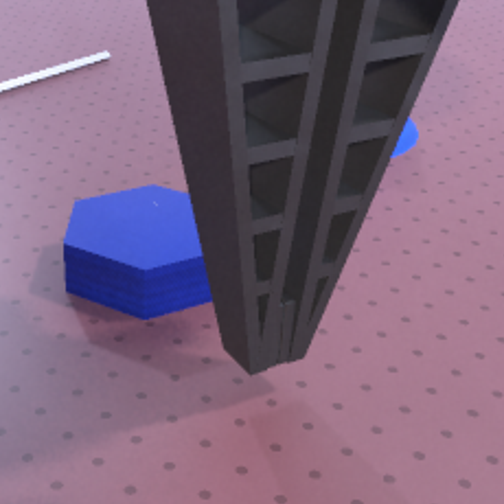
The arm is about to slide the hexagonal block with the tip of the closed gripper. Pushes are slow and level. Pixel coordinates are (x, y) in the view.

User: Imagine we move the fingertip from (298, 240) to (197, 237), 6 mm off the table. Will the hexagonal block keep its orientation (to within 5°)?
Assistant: No
